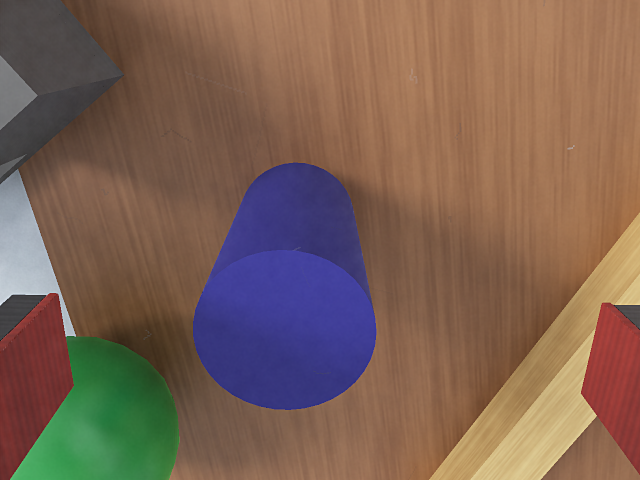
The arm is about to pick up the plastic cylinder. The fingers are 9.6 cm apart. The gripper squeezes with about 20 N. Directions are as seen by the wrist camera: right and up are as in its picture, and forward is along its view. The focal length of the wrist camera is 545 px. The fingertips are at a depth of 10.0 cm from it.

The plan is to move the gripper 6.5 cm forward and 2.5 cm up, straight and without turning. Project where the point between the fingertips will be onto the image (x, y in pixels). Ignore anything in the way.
(325, 220)

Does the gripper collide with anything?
No.
